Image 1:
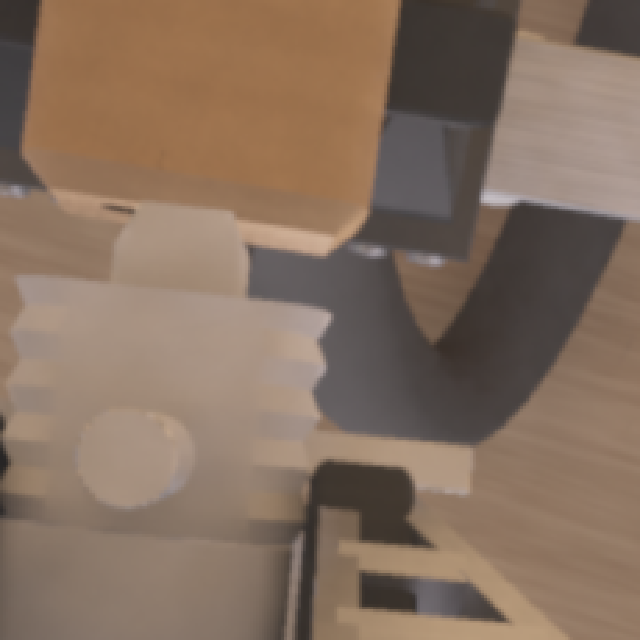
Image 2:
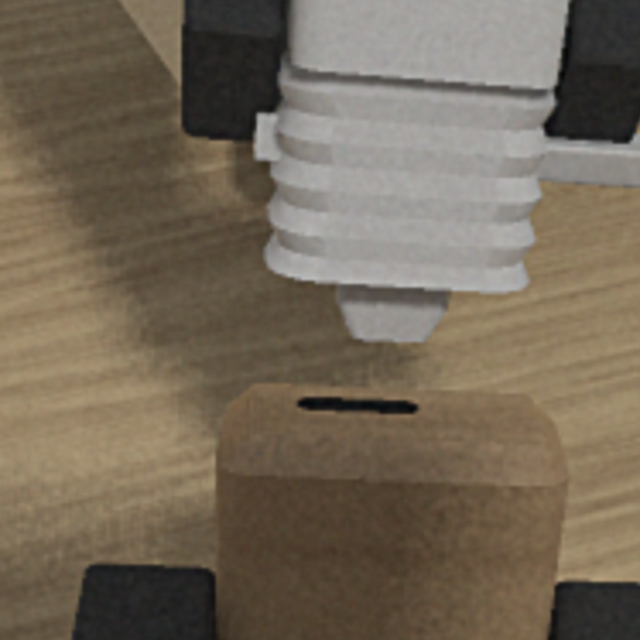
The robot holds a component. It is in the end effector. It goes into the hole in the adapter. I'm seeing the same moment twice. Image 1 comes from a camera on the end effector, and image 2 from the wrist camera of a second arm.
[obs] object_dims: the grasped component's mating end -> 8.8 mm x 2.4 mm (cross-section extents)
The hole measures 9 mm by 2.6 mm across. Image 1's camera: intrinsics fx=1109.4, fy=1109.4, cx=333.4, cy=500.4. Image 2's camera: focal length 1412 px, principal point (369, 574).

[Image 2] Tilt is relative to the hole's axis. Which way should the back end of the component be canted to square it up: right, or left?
It should be canted left.
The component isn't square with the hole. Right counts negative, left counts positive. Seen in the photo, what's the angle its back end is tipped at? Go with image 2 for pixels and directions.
-2°
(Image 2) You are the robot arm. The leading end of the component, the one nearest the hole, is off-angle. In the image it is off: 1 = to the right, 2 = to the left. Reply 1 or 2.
2
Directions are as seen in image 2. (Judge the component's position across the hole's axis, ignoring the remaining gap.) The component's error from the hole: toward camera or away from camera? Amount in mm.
Away from camera, 11.1 mm.
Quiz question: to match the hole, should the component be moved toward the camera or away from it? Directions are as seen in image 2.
Toward it
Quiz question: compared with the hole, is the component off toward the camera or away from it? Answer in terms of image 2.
Away from it
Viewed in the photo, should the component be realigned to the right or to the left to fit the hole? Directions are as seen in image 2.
Left
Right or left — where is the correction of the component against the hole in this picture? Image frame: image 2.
Left
